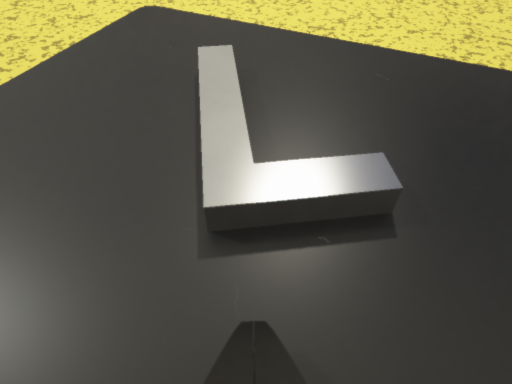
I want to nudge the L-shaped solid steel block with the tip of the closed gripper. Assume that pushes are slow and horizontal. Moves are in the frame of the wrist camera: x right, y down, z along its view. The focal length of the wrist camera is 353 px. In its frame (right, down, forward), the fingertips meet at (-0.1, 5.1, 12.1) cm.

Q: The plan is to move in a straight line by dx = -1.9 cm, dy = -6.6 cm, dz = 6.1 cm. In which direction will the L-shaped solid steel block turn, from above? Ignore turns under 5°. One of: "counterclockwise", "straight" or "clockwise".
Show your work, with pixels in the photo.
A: The push goes from (253, 339) to (217, 162).
In the photo, it goes mostly up.
The center of mass is at (248, 135).
The push's line passes left of the center of mass.
Pushing up, left of the center of mass, turns it clockwise.
Answer: clockwise
